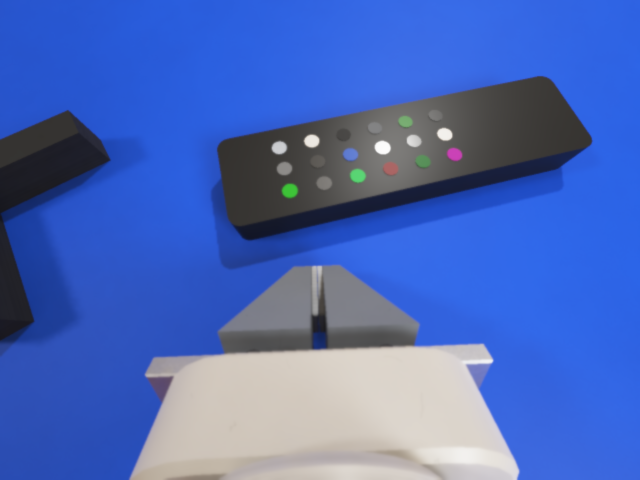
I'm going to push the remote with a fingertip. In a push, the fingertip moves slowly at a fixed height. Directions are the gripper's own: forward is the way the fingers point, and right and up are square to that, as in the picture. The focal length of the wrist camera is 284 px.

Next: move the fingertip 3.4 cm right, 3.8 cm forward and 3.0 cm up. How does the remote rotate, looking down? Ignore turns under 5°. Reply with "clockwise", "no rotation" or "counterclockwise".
clockwise

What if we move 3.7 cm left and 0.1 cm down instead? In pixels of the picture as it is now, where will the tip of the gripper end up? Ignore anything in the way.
(233, 279)

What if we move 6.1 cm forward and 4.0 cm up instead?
(312, 146)
